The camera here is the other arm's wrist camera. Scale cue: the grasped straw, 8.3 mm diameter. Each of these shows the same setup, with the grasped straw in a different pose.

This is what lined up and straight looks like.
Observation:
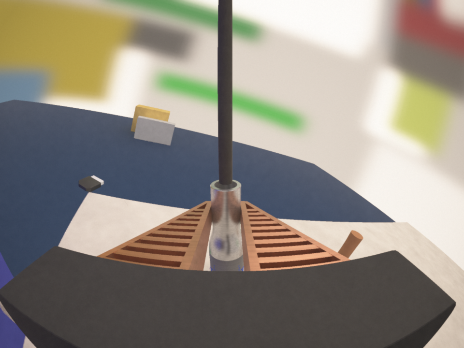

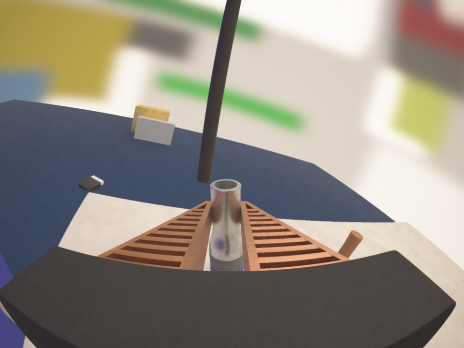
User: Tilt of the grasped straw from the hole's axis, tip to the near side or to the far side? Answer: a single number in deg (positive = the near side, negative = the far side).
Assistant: -4

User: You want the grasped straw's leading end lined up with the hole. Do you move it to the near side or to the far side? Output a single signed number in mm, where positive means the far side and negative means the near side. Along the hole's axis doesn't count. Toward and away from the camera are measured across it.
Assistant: -1.9

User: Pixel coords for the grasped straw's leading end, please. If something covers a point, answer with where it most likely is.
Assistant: (203, 180)

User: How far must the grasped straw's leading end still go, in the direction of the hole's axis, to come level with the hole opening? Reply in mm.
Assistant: 2.7 mm

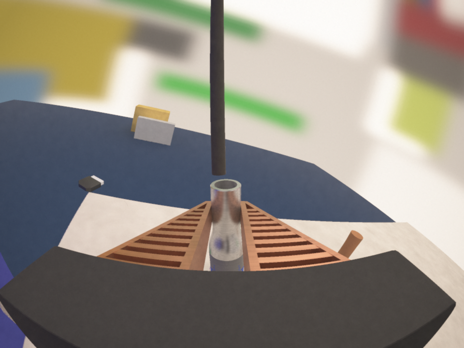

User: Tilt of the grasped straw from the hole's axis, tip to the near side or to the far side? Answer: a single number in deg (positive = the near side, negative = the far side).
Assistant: 7

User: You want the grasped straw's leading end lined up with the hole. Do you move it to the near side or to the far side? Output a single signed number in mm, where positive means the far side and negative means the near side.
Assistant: 3.9

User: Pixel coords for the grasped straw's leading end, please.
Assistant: (218, 174)

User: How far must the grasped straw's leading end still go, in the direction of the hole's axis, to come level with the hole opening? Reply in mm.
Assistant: 8.4 mm

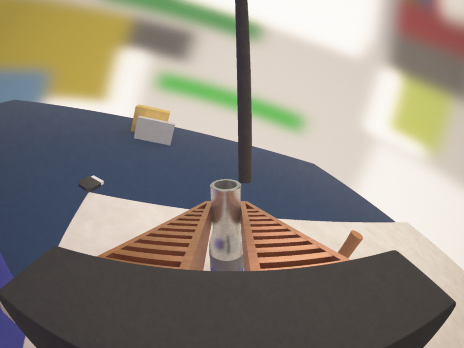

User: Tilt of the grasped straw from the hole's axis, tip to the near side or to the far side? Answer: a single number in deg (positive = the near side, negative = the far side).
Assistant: 6

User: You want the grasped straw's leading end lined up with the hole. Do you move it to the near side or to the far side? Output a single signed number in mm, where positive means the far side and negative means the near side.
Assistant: 0.3

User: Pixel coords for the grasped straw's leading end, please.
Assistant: (245, 181)

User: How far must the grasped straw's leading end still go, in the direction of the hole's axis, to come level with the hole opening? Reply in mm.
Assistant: 2.2 mm

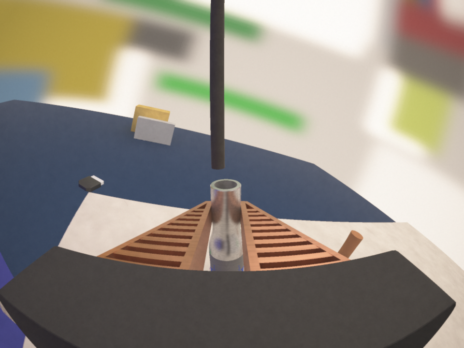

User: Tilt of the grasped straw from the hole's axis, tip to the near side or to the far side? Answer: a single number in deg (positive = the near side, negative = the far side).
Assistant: 0

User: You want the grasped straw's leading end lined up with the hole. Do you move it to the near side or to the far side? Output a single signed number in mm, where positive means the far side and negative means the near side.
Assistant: -2.2

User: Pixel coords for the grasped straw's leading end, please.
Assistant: (218, 167)

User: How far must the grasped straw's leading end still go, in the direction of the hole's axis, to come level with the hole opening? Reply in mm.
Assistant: 10.5 mm

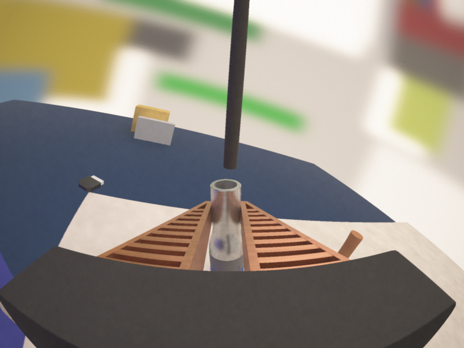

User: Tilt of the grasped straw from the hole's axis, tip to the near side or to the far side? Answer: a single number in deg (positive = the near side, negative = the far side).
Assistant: -6

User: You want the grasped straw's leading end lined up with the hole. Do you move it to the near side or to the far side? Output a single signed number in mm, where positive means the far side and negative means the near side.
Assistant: 1.1

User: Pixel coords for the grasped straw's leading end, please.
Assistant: (230, 166)

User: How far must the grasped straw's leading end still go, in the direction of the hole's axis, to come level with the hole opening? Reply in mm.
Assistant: 12.0 mm

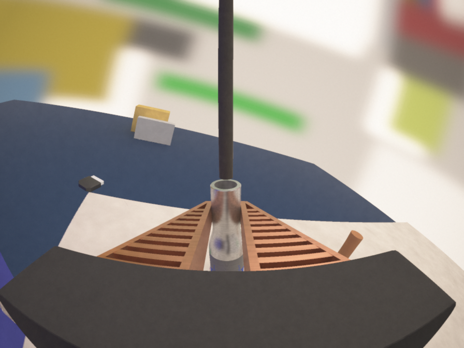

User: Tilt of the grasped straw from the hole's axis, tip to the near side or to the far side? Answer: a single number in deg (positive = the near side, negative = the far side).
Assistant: 0

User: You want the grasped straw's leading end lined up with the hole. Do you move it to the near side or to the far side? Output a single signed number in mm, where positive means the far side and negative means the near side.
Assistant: 2.6

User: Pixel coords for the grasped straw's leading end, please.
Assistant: (226, 177)

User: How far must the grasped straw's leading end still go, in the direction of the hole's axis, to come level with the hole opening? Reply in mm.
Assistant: 5.8 mm
